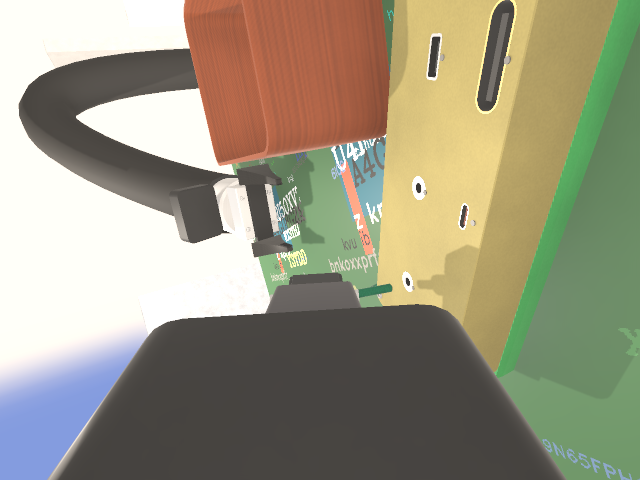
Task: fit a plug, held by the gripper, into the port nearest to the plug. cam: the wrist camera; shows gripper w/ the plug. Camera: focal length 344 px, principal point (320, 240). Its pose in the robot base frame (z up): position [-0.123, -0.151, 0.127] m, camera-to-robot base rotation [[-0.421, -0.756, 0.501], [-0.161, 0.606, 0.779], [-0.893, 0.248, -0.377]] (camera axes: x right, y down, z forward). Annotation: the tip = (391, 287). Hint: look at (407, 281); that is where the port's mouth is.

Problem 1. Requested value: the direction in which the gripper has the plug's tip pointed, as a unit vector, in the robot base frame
[-0.19, -0.07, -0.98]

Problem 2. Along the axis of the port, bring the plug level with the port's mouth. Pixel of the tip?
(410, 283)

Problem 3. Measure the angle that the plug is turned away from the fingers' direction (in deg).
77°

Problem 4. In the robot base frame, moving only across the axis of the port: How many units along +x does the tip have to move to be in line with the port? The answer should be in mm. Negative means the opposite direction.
2

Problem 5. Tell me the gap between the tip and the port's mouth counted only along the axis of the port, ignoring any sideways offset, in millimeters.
10 mm

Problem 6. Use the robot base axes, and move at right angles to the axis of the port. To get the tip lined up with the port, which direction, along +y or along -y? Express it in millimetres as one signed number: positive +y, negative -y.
1

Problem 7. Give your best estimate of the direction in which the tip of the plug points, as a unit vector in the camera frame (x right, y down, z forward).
[0.97, -0.14, 0.22]

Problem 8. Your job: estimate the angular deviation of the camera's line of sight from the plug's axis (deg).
67°

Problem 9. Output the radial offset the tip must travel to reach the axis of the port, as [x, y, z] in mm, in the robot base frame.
[1.6, 1.3, -0.3]
